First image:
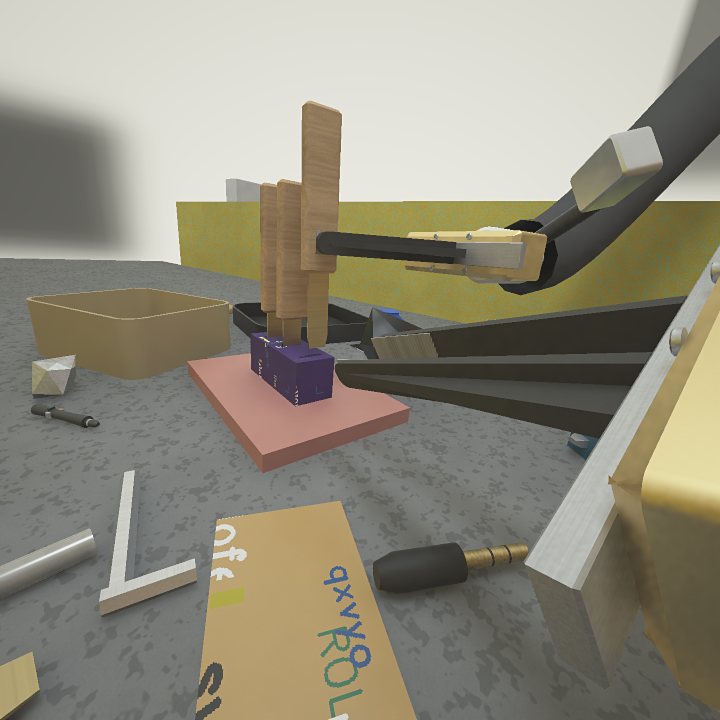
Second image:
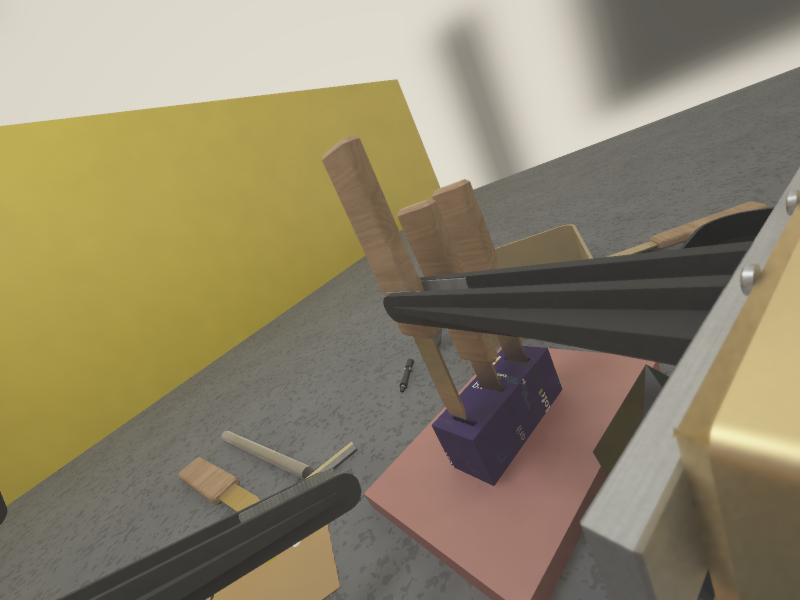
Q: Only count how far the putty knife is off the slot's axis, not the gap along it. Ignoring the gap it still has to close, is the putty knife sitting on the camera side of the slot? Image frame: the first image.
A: Yes
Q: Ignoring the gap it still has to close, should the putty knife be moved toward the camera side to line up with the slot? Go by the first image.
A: No
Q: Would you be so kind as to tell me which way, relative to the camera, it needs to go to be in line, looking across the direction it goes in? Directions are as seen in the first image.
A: Away from the camera
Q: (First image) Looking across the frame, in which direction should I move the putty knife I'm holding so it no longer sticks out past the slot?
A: To the left.
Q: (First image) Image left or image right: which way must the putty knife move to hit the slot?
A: Image left
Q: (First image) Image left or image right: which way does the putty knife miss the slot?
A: Image right
